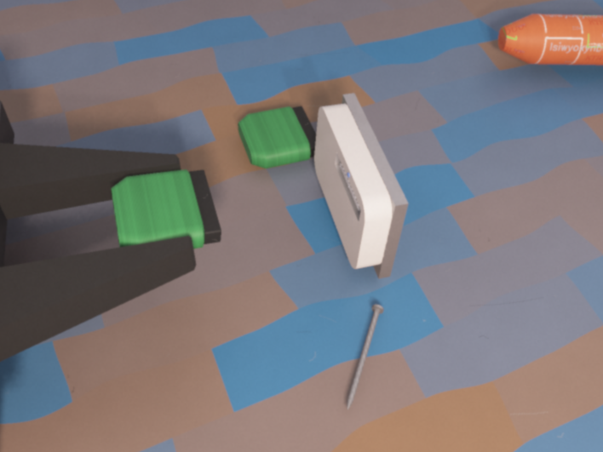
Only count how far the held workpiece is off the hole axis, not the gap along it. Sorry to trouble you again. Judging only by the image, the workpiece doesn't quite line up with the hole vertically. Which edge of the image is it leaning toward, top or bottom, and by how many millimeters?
Top, 1.6 mm
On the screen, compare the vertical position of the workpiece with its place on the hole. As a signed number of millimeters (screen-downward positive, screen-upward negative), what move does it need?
+1.6 mm
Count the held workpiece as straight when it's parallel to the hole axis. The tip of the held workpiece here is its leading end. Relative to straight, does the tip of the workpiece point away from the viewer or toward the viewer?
away
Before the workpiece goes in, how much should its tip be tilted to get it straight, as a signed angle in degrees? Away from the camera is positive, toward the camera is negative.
-6°
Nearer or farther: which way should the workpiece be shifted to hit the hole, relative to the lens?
Farther
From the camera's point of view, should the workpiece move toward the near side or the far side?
Toward the far side.
